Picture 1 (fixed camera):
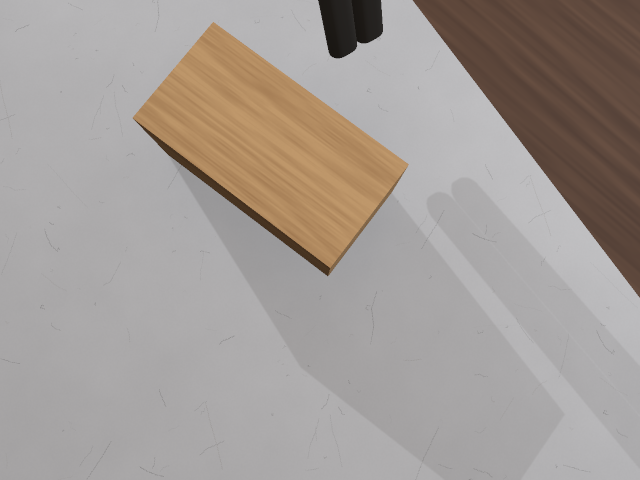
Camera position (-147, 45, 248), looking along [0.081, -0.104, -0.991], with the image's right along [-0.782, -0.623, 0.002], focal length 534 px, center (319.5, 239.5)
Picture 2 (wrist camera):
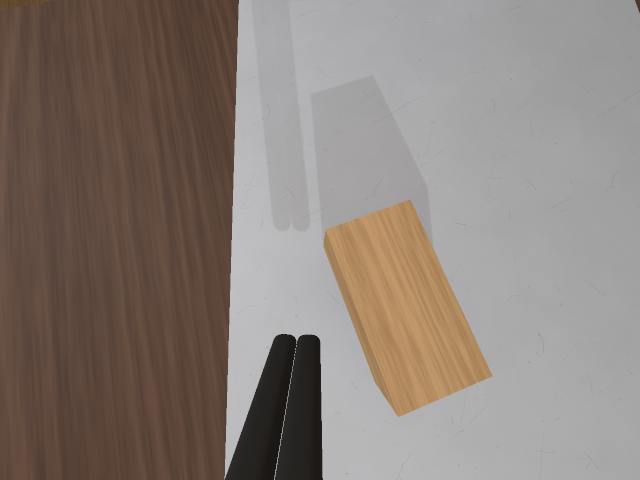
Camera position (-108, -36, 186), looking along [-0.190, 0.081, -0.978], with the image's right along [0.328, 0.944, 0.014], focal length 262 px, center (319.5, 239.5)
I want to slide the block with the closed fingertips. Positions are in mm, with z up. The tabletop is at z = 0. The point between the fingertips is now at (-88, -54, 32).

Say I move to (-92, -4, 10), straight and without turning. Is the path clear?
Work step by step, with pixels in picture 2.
Path of the gripper's tip: (297, 340) to (370, 302)
Height above the table: 32 mm to 10 mm
After 25 mm, a finger hits the block at (355, 321).
Answer: No.

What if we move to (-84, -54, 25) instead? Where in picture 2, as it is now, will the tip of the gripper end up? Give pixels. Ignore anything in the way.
(300, 345)

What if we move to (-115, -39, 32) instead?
(307, 286)
